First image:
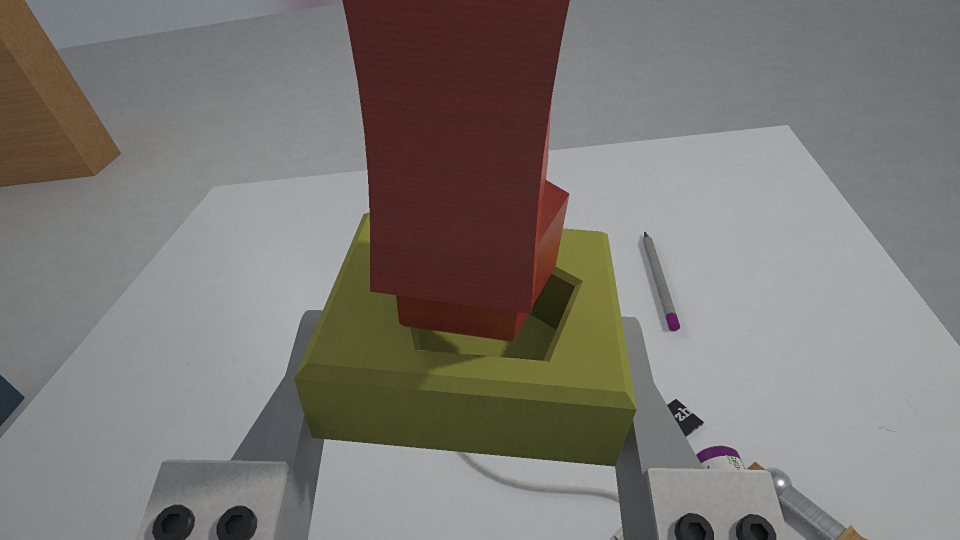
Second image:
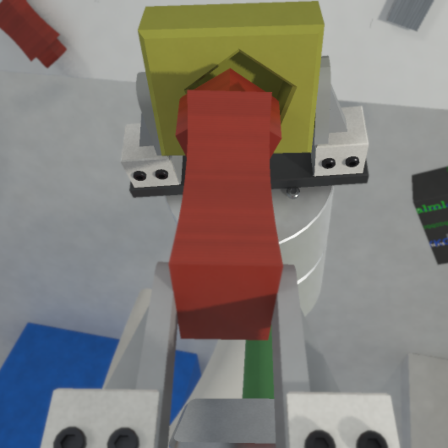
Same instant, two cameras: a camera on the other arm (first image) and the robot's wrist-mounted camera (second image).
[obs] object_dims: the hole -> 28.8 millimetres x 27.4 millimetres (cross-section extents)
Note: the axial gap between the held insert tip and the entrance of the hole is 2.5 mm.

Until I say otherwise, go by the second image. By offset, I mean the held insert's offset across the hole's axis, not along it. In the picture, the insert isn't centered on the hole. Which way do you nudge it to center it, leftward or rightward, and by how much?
Rightward, 3.2 mm
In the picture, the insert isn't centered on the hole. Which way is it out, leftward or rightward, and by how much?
Leftward, 3.2 mm
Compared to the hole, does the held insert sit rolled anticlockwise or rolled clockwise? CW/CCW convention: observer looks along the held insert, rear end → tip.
Clockwise
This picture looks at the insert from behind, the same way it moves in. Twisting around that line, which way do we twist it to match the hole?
Counterclockwise.
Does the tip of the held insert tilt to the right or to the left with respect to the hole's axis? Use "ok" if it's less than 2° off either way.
ok
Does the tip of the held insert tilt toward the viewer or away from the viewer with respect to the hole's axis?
Toward
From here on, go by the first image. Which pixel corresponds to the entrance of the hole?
x=488, y=293
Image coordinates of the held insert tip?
x=468, y=279
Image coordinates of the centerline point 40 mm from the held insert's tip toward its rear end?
x=476, y=23
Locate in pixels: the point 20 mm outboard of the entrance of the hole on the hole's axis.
x=495, y=186
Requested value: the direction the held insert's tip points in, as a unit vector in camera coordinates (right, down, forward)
[-0.04, 0.69, 0.72]
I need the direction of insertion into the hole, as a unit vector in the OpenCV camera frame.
[-0.04, 0.76, 0.64]
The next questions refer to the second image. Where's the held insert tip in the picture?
x=229, y=109
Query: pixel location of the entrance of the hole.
x=240, y=104
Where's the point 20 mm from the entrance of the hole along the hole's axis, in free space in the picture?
x=240, y=148
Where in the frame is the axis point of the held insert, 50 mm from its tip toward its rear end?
x=226, y=261
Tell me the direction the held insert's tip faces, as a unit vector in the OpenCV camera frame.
[0.00, -0.80, 0.60]
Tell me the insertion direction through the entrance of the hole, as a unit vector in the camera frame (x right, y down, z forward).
[0.01, -0.74, 0.68]
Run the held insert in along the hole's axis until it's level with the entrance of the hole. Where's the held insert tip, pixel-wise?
x=229, y=104
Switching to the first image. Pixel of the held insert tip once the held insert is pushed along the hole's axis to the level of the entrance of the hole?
x=468, y=291
